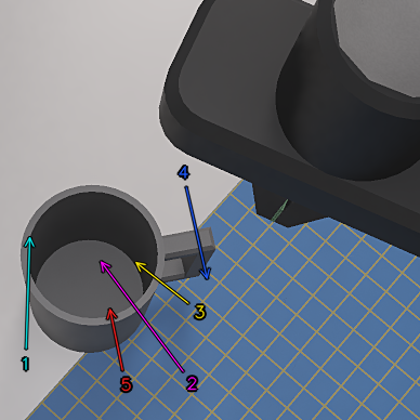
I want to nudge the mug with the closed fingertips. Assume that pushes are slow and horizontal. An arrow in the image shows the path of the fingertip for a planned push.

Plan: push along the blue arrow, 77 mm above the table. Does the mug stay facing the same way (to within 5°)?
No.
